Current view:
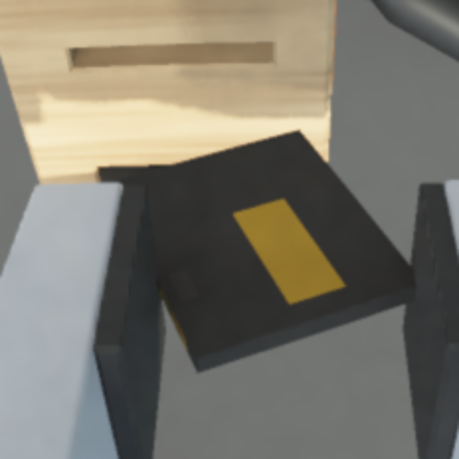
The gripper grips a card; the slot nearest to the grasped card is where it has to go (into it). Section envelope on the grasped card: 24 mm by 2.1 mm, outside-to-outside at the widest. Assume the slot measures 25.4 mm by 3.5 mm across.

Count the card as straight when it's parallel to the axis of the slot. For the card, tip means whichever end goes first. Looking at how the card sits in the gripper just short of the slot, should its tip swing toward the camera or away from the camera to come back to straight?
Its tip should swing 19° toward the camera.
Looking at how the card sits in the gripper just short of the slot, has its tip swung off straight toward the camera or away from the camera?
Its tip has swung 19° away from the camera.
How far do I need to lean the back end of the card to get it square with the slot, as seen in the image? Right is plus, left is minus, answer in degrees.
-20°
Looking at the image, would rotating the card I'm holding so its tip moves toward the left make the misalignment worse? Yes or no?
Yes
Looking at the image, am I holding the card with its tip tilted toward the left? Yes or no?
Yes
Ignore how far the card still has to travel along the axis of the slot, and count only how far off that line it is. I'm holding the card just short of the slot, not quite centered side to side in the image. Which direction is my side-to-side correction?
Leftward.
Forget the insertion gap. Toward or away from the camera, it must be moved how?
Toward the camera
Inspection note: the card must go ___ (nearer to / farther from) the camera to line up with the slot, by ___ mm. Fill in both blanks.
Nearer to, 5.2 mm
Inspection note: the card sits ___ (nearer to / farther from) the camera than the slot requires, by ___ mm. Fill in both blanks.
Farther from, 5.2 mm
